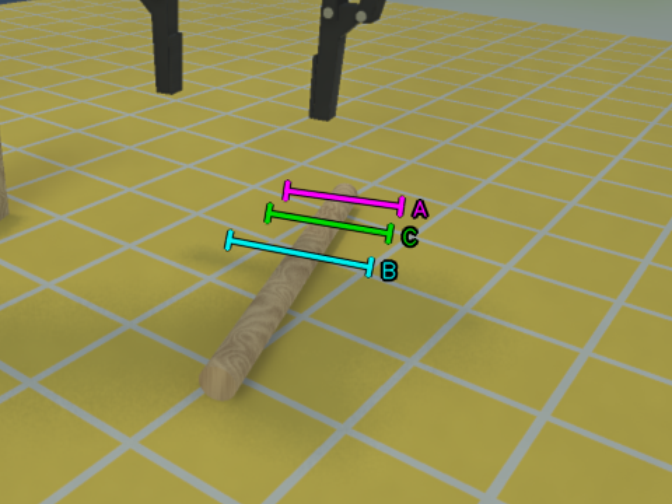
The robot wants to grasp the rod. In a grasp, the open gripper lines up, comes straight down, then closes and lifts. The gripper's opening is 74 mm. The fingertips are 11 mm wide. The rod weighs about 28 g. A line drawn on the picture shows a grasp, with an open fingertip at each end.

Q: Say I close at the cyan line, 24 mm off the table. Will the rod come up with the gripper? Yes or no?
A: No
